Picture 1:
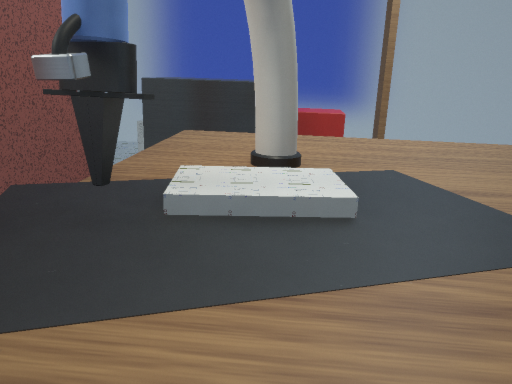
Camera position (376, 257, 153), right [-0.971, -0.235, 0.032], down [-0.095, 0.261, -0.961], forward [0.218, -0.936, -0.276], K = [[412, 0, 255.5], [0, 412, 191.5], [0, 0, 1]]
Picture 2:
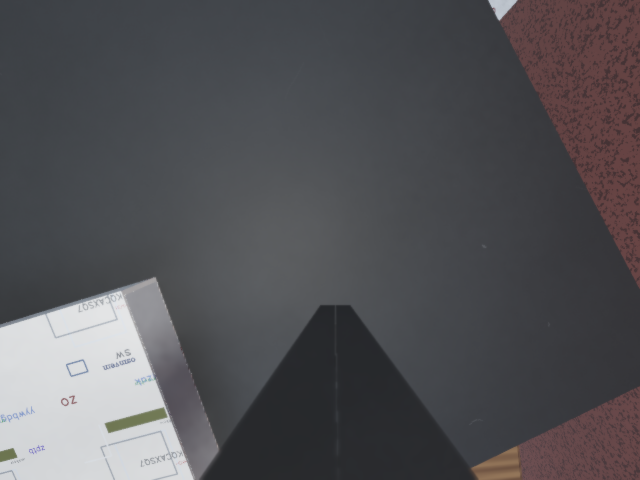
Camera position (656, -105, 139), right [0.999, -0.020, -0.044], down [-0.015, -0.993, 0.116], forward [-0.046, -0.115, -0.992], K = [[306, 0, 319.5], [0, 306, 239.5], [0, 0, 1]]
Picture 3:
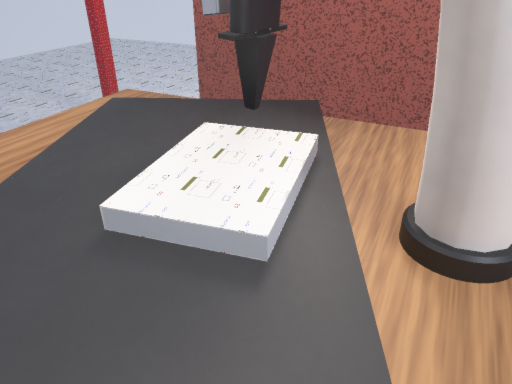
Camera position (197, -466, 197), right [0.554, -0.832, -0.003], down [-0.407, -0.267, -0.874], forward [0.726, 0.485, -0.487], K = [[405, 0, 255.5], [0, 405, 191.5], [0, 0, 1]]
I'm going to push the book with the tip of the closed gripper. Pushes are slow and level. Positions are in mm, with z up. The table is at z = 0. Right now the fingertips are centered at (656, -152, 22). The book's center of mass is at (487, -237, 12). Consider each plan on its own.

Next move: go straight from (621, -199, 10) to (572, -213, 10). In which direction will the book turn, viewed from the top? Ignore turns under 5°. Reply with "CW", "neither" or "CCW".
neither

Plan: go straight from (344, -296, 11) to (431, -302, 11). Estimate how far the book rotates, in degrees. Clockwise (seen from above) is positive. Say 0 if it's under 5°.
-12

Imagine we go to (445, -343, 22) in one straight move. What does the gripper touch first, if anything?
The book

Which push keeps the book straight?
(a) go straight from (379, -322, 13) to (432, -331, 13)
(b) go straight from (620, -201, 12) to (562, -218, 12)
(b)

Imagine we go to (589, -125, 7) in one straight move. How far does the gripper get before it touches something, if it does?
All the way

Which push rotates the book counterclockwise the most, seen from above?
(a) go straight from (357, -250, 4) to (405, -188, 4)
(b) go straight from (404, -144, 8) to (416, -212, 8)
(b)
